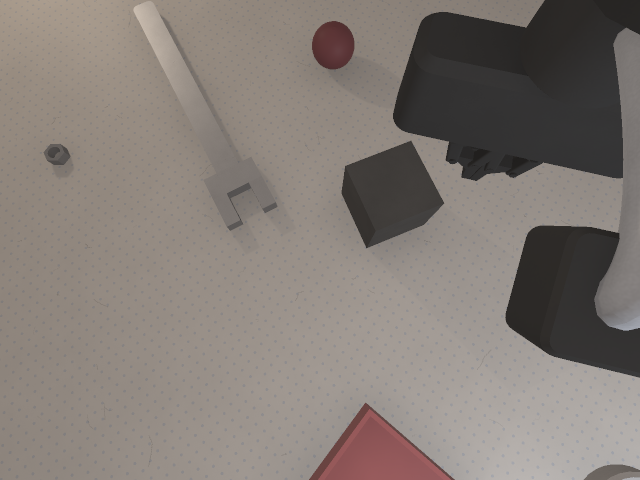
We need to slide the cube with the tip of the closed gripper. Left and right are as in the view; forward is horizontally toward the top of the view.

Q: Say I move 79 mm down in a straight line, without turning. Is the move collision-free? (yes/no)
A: no
